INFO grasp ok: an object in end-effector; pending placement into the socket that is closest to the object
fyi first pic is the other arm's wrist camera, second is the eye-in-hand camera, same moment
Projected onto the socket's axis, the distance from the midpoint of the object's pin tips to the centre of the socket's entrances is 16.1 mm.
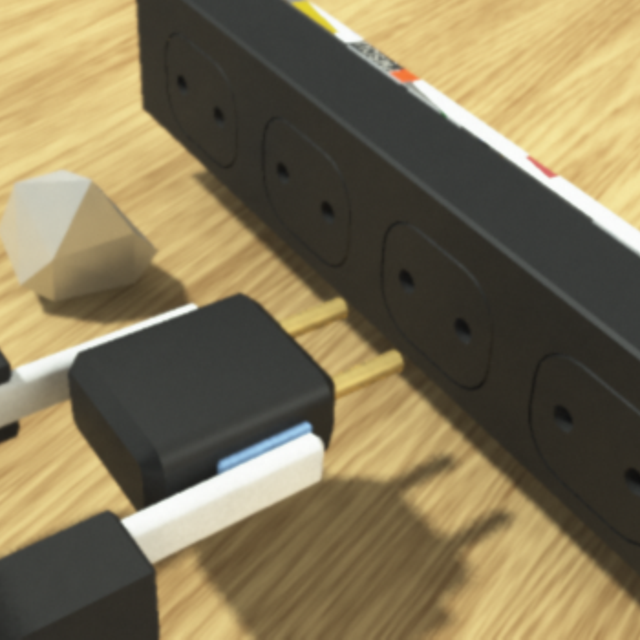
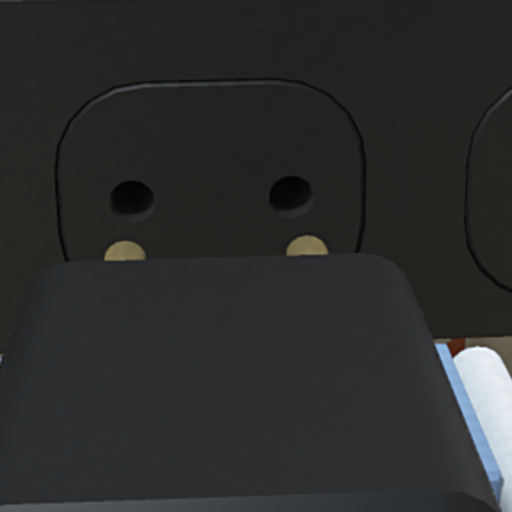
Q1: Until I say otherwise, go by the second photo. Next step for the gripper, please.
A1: It's lined up and straight, so slide it straight in.

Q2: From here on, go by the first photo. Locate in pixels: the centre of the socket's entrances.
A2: (434, 305)

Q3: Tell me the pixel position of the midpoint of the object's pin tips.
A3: (370, 332)

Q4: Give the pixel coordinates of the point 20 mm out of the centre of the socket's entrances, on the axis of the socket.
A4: (353, 339)

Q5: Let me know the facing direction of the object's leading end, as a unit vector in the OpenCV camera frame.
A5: [0.77, -0.28, 0.58]

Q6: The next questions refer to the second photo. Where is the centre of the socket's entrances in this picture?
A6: (211, 199)

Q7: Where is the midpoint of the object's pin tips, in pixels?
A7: (216, 255)

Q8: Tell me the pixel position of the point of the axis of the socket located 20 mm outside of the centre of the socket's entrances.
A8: (214, 273)

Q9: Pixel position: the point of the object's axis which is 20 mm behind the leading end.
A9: (219, 353)

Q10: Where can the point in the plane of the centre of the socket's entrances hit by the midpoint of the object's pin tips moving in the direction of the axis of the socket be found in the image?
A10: (214, 198)

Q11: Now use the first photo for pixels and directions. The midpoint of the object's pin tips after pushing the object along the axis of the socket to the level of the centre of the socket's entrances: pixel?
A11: (434, 305)
